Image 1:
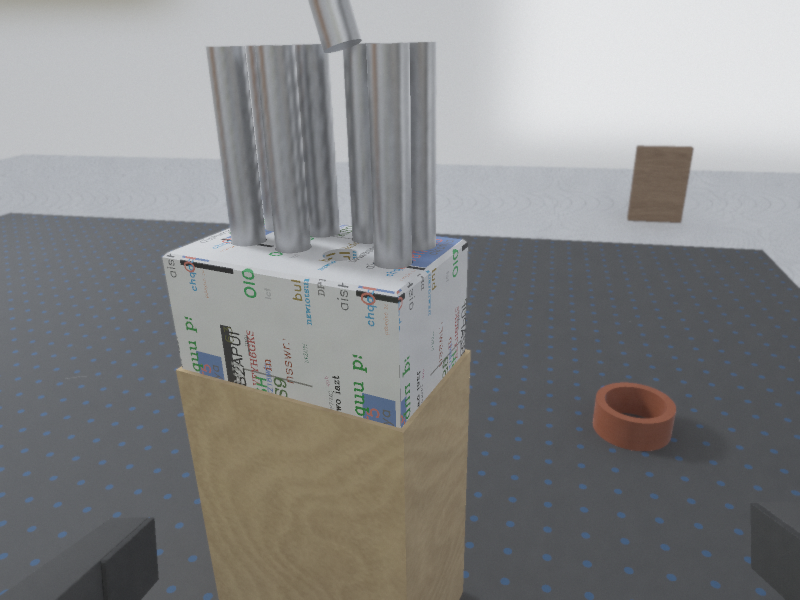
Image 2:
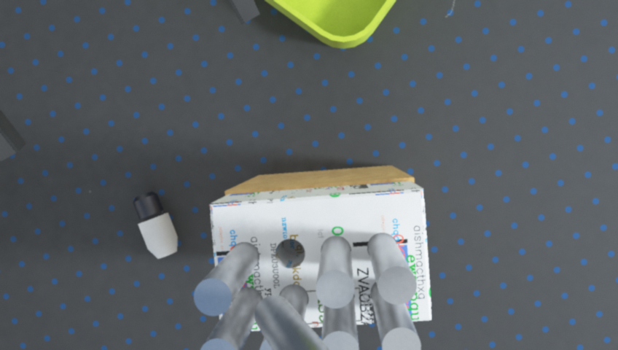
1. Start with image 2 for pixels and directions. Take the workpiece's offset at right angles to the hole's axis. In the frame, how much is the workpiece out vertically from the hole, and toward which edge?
5.4 mm, toward the bottom edge
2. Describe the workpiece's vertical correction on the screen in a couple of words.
Move it up
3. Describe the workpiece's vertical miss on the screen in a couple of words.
Too far down
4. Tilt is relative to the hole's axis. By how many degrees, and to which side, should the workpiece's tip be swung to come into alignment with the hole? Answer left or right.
18 degrees, right
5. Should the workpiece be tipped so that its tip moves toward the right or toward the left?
Its tip should move toward the right.
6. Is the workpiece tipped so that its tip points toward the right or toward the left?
Its tip points toward the left.
